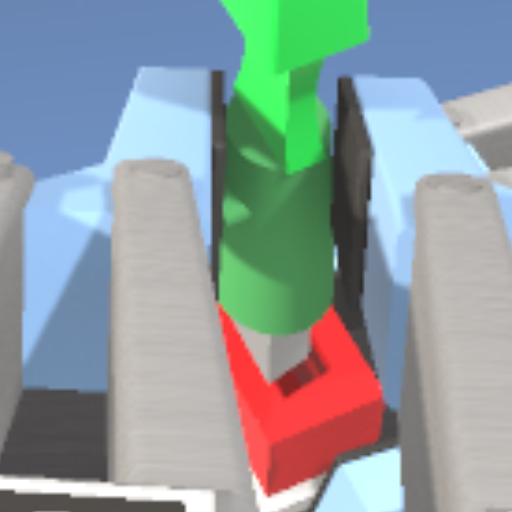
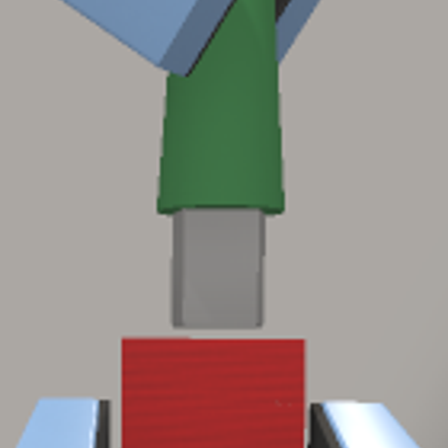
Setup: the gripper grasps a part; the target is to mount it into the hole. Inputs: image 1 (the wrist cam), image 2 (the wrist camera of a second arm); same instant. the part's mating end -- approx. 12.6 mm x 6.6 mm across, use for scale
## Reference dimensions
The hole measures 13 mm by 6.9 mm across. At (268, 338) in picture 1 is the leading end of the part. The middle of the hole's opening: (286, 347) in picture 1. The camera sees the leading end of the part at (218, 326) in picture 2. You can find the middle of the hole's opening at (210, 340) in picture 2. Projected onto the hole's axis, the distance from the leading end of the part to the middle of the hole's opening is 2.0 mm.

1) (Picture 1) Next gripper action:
Move the part 2.4 mm right. Then push it straight in.
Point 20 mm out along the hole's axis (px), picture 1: (290, 268)
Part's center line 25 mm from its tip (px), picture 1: (273, 235)
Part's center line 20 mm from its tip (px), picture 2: (220, 178)
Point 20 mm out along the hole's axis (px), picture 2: (212, 190)
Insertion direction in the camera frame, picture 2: [-0.01, 1.00, 0.02]
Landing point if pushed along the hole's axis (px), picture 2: (218, 341)
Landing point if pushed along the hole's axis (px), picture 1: (268, 346)
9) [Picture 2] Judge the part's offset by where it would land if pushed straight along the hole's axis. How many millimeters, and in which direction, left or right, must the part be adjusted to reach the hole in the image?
1.1 mm, left
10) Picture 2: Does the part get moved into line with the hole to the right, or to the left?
left
